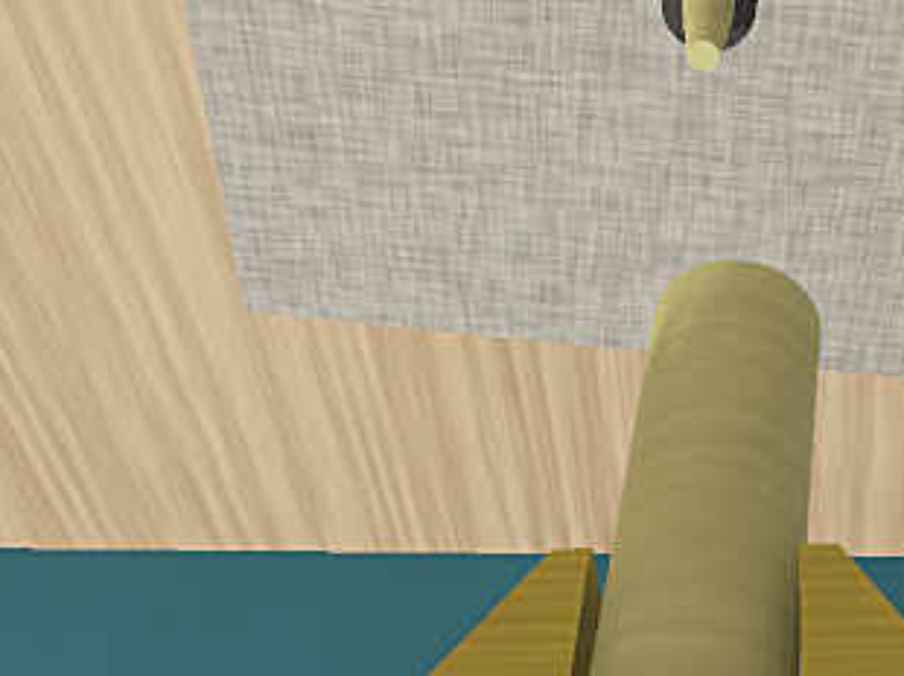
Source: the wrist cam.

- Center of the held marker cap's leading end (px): (737, 325)
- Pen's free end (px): (703, 56)
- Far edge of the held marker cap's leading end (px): (730, 387)
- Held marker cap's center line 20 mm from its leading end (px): (716, 496)
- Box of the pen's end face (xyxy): [686, 40, 719, 71]
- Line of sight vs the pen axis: 29°
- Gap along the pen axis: 42.0 mm
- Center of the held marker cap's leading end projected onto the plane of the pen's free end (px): (754, 71)

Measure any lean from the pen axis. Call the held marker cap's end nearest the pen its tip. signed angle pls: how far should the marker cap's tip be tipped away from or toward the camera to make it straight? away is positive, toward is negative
+2°

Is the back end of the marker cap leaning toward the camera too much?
No

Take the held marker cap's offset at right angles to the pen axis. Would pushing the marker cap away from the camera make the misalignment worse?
Yes

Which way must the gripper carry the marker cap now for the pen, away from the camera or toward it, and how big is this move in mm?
Toward the camera, 1.0 mm.

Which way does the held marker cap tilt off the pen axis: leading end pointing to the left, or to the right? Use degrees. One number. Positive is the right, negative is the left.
+2

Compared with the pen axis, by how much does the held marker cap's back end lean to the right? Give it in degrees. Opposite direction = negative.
-2

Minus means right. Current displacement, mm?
-5.4 mm
